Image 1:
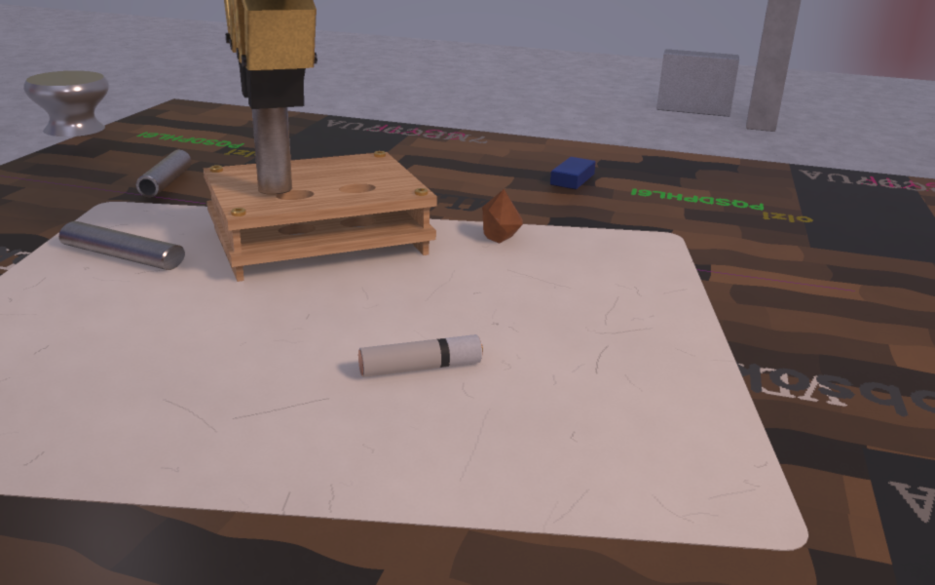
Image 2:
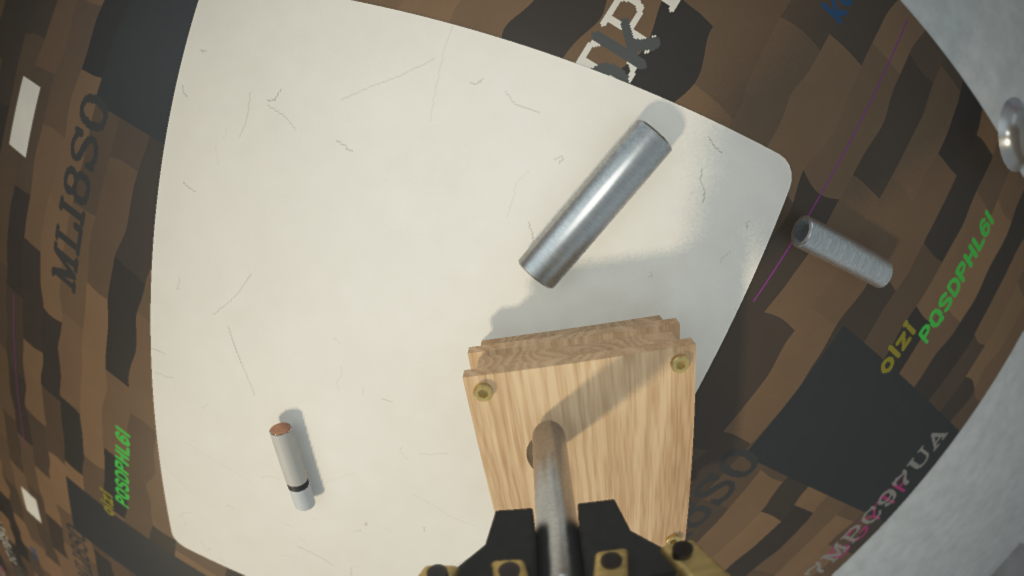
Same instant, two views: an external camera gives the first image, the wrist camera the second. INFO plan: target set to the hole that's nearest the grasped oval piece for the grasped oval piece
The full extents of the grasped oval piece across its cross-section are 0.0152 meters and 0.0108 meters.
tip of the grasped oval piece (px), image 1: (275, 190)
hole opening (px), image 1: (295, 194)
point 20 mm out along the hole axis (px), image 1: (292, 151)
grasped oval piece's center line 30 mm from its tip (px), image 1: (270, 125)
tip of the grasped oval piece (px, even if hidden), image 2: (548, 438)
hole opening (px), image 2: (545, 454)
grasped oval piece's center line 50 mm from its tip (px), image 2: (559, 558)
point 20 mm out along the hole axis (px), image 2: (548, 494)
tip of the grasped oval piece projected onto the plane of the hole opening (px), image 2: (548, 434)
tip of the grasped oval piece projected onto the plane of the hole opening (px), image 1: (275, 195)
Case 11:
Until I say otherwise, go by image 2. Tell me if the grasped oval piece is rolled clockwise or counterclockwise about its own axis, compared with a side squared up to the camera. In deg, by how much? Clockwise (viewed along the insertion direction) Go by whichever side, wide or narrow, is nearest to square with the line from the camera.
0°
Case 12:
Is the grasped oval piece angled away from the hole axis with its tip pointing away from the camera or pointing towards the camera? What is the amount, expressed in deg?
0°
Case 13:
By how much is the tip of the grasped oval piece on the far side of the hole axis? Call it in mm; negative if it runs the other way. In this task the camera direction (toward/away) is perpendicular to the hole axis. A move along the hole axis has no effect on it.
-8.4
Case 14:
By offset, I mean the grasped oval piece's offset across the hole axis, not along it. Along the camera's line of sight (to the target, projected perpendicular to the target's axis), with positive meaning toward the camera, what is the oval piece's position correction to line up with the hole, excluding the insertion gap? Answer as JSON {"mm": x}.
{"mm": -8.4}
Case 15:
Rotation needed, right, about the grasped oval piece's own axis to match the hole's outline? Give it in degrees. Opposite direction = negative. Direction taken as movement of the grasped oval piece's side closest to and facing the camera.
-2
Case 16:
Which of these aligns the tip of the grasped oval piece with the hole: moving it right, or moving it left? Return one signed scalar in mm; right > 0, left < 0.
-1.5
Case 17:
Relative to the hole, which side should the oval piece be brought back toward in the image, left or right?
Left
